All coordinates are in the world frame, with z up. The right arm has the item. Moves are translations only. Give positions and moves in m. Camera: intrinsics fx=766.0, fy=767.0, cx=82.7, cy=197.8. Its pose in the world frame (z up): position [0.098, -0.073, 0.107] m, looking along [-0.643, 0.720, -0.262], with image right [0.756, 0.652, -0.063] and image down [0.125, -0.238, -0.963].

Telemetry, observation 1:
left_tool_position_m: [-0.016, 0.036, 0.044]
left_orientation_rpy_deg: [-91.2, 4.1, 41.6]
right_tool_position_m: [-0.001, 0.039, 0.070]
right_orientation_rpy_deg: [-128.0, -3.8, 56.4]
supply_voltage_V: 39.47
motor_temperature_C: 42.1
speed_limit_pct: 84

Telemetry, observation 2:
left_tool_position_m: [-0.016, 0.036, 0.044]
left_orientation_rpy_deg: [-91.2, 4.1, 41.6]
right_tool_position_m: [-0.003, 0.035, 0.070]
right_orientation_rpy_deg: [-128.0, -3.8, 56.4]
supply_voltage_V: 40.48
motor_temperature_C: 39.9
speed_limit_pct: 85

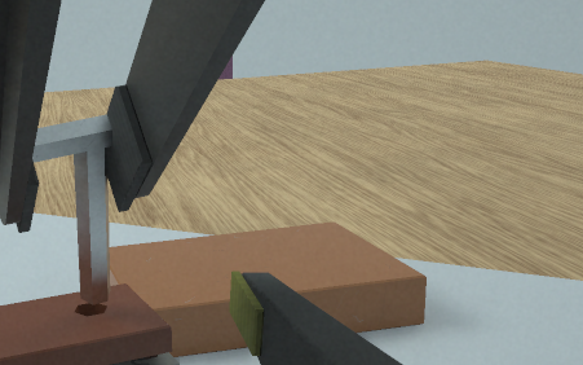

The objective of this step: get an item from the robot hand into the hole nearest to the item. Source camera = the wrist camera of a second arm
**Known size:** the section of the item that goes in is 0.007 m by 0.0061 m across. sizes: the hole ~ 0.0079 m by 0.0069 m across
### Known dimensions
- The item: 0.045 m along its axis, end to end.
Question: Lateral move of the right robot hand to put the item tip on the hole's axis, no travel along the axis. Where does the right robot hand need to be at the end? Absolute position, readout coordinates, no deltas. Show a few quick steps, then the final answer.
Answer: Now at [-0.003, 0.035, 0.070]
Move by [-0.002, 0.000, 0.000]
x: -0.003 - 0.002 = -0.005
y: 0.035 + 0.000 = 0.035
z: 0.070 + 0.000 = 0.070
Final answer: [-0.005, 0.035, 0.070]

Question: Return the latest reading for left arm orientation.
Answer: [-91.2, 4.1, 41.6]

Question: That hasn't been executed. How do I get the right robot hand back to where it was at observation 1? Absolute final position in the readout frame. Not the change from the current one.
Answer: [-0.001, 0.039, 0.070]
